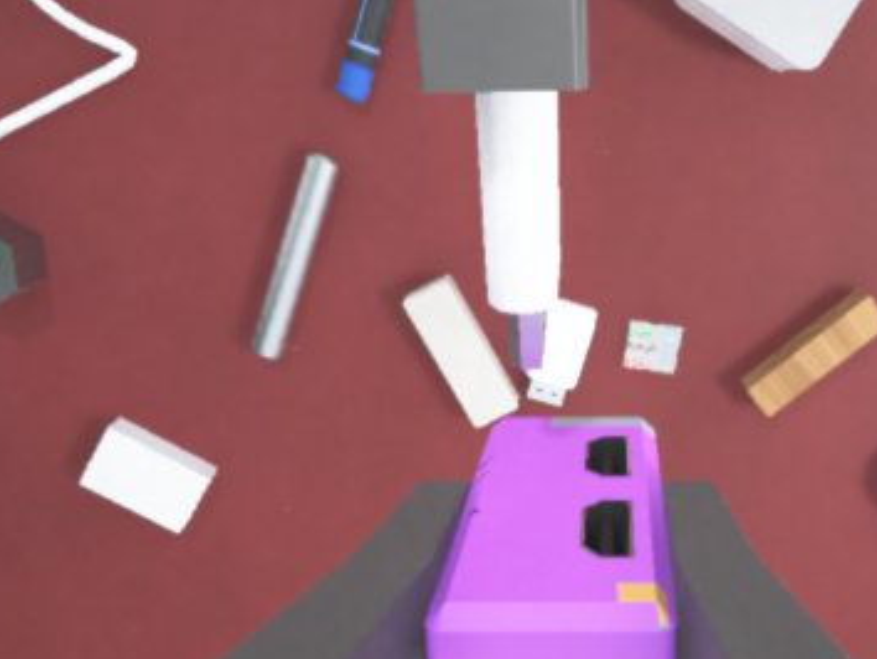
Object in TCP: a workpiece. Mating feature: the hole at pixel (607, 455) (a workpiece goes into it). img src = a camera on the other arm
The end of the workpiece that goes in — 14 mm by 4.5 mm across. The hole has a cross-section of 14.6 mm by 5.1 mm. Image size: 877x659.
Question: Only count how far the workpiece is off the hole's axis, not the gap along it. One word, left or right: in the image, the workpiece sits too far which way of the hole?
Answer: left

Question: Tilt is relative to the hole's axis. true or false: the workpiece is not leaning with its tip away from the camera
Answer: false

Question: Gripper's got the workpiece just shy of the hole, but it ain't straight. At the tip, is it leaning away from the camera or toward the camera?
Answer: Away
